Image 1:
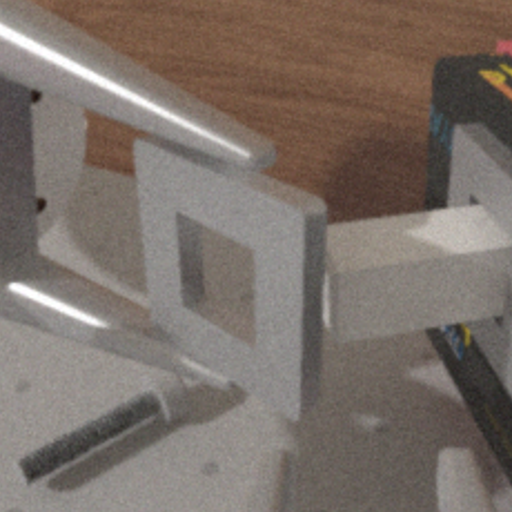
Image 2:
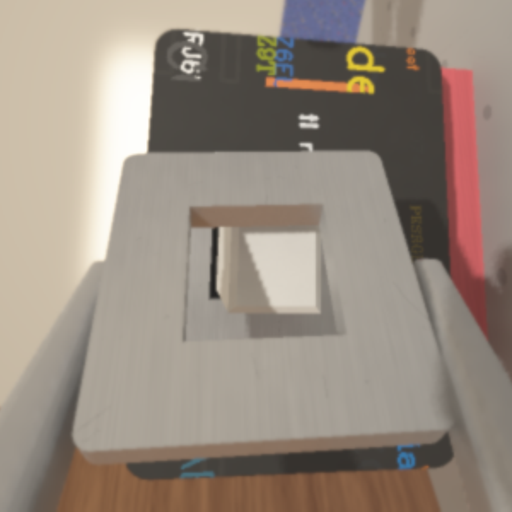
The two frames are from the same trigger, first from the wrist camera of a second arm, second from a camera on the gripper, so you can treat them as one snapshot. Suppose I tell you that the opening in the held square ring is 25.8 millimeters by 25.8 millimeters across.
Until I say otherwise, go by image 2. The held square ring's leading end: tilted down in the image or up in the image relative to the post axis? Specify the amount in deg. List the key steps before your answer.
Leading end at (259, 285)
10 mm back along its center line: (261, 255)
If it were straight, that would be at (267, 291)
The difference has a component of 35.2 px up in the image
At about 6.19 px/mm, that's 35.2 / 6.19 = 5.7 mm
Its tail end leans asin(5.7 / 10) = 35° that way, so its leading end points down in the image
Answer: 35° down
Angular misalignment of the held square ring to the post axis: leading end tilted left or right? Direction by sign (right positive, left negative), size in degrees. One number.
4
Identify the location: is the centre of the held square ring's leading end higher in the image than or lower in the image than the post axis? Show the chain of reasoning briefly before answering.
Leading end at (259, 285), post at (277, 264)
Gap along the axis ≈ 19.1 mm
Pushed straight on, it lands at (247, 276)
Its miss has a component of 11.1 px down in the image
Scale that way ≈ 4.69 px/mm
Offset = 11.1 / 4.69 = 2.4 mm
Answer: Lower
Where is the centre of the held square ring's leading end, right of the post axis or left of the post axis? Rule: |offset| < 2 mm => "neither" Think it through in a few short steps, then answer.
Leading end at (259, 285), post at (277, 264)
Gap along the axis ≈ 19.1 mm
Pushed straight on, it lands at (247, 276)
Its miss has a component of 29.5 px left
Scale that way ≈ 4.48 px/mm
Offset = 29.5 / 4.48 = 6.6 mm
Answer: Left
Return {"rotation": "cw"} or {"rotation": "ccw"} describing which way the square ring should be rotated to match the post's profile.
{"rotation": "cw"}
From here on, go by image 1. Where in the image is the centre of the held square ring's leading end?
(238, 269)
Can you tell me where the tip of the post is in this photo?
(321, 285)
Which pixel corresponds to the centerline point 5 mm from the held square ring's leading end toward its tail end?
(222, 276)
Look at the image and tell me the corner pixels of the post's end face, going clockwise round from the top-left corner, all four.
(312, 236), (329, 275), (330, 335), (314, 294)
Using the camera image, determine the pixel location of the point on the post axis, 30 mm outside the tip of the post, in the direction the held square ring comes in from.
(195, 305)
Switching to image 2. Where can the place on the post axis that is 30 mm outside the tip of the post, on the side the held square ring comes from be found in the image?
(307, 276)
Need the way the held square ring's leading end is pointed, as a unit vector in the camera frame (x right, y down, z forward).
[-0.06, 0.72, 0.69]
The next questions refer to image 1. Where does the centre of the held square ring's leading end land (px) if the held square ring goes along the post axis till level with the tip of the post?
(318, 257)
